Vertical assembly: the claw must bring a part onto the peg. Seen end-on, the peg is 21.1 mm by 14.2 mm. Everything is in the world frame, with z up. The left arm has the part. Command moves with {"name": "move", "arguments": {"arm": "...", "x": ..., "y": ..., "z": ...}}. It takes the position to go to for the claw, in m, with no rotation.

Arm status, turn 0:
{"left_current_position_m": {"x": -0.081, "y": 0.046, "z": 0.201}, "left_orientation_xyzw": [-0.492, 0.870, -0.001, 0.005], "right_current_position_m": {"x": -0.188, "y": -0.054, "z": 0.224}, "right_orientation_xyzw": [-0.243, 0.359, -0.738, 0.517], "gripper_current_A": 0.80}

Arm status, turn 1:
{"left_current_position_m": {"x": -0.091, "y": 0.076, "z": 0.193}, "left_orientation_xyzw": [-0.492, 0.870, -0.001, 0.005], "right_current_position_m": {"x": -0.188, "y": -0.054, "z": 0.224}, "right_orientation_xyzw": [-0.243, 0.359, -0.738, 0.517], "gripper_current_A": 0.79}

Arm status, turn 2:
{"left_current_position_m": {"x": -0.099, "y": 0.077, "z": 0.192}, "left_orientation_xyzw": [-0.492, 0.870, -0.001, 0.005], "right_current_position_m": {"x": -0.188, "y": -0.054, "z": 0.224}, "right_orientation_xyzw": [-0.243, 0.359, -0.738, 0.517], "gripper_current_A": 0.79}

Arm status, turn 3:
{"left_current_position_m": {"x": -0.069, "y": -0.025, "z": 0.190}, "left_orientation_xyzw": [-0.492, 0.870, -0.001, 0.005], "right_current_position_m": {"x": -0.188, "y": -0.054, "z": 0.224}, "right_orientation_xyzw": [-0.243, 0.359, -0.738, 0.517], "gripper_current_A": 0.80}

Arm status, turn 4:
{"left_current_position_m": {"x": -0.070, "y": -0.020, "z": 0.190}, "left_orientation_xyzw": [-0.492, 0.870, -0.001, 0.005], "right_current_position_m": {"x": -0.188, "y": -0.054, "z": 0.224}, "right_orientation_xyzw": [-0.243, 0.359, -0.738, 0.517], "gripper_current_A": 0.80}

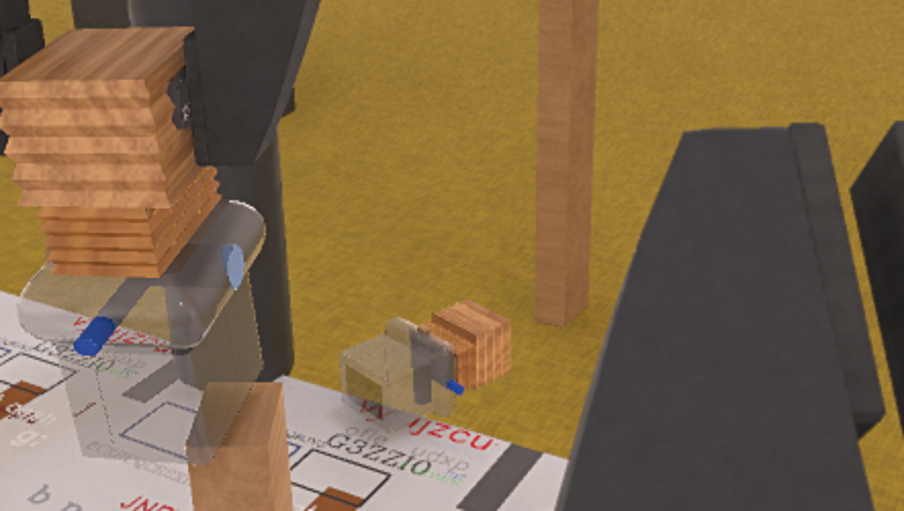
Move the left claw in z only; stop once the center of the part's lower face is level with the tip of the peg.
{"name": "move", "arguments": {"arm": "left", "x": -0.070, "y": -0.020, "z": 0.186}}
